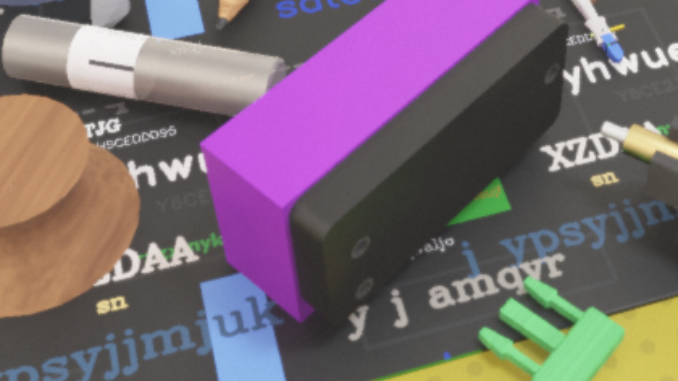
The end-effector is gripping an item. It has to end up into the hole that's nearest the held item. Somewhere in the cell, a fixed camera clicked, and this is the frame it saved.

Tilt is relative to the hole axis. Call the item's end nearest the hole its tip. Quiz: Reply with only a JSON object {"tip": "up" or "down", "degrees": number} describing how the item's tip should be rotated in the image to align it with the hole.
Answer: {"tip": "up", "degrees": 10}
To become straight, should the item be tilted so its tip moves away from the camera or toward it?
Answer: It should be tilted so its tip moves away from the camera.
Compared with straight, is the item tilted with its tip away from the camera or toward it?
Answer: It's tilted with its tip toward the camera.
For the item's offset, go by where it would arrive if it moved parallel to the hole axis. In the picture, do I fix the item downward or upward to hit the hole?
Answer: Fix it upward in the picture.
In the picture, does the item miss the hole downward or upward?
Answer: It misses downward in the picture.
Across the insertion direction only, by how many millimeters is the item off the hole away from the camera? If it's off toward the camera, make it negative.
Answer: +8.6 mm
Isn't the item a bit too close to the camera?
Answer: No
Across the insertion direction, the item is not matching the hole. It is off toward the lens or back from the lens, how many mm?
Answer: Back from the lens, 8.6 mm.
